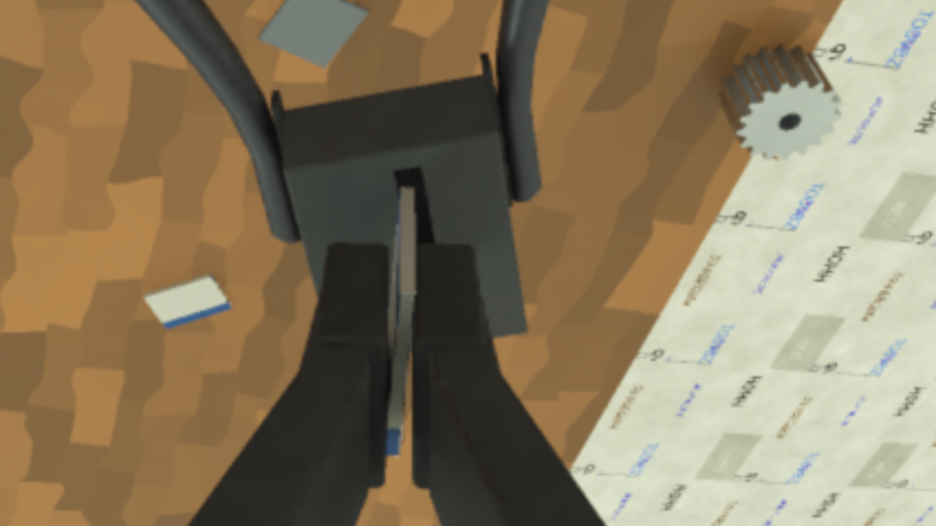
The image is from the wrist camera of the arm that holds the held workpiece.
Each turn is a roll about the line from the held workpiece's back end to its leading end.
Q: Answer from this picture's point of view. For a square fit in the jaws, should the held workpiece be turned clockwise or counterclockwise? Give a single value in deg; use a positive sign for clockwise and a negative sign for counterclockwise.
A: -4

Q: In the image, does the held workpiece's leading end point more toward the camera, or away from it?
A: away

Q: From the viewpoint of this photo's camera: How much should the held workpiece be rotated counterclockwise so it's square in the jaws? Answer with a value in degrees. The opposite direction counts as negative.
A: 4
